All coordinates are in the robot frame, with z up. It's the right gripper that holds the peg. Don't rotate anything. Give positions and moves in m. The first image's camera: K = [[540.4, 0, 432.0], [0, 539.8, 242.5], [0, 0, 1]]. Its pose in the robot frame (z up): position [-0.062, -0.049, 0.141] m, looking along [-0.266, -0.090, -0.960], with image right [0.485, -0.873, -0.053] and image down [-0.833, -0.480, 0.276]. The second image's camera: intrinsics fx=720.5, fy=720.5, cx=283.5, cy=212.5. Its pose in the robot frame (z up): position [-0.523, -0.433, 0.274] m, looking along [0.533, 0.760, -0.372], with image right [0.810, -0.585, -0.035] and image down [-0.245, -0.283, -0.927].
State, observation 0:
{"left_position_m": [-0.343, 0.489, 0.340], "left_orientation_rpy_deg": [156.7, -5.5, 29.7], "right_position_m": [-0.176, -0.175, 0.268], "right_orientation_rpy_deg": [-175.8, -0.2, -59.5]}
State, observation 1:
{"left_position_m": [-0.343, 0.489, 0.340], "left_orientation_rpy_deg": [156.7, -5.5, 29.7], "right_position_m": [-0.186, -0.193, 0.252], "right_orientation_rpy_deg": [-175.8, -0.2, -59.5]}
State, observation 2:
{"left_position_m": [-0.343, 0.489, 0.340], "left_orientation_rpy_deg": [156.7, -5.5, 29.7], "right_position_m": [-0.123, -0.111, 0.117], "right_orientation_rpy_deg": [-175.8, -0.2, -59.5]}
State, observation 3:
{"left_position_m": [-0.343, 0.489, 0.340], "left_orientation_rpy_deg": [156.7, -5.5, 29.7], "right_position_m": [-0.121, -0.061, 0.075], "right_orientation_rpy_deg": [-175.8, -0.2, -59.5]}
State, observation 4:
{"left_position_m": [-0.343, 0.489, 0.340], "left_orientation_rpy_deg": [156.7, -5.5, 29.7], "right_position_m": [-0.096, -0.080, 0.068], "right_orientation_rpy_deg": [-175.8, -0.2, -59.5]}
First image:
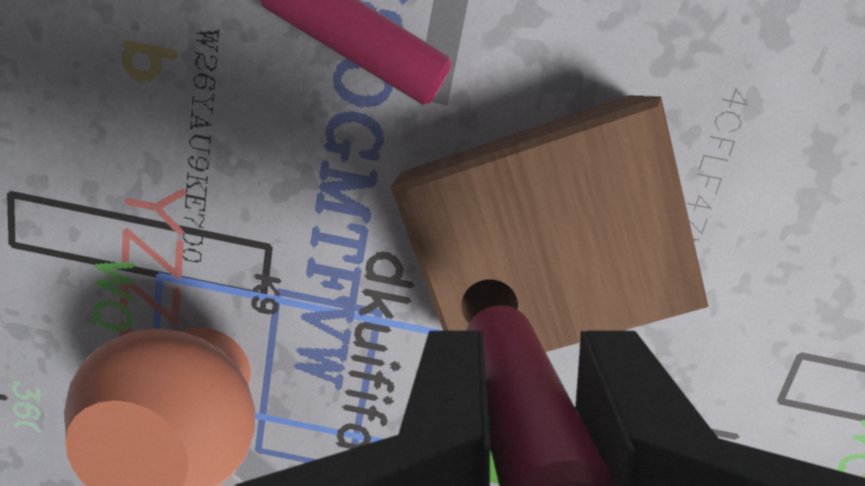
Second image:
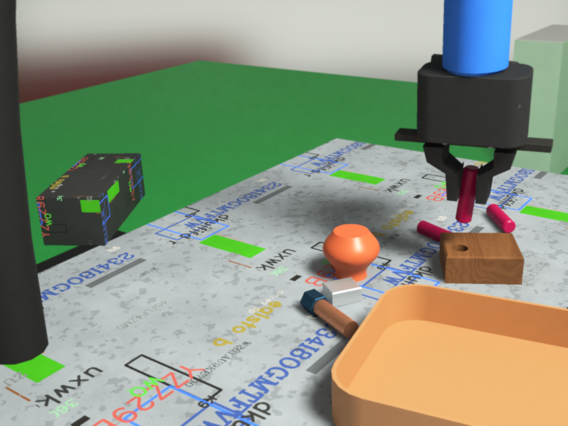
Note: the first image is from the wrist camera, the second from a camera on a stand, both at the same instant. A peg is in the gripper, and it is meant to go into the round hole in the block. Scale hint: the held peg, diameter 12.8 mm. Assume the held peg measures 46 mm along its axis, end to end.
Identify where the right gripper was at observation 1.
[-0.186, -0.193, 0.252]

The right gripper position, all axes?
[-0.096, -0.080, 0.068]

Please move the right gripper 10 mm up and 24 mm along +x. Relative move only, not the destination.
[0.024, 0.000, 0.010]
